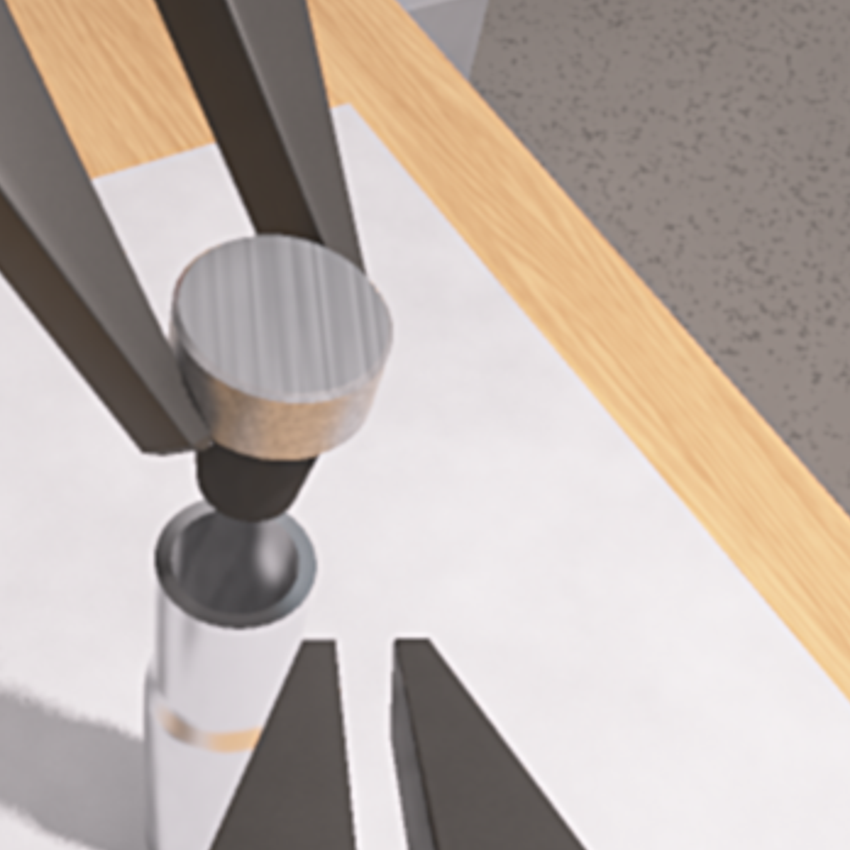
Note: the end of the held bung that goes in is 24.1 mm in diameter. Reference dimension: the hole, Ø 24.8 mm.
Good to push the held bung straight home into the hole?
No. Tilt the held bung's upper end 4° to the left, pivoting on its tip. Move the held bung 0.1 cm to the left and 0.1 cm toward the viewer. Then guide it straight in.

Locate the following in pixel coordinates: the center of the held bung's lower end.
(247, 479)

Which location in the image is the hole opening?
(235, 560)

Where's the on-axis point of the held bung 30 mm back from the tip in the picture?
(275, 355)

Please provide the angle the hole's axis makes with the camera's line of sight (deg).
36°

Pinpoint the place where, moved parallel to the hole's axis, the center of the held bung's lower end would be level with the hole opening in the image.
(239, 557)
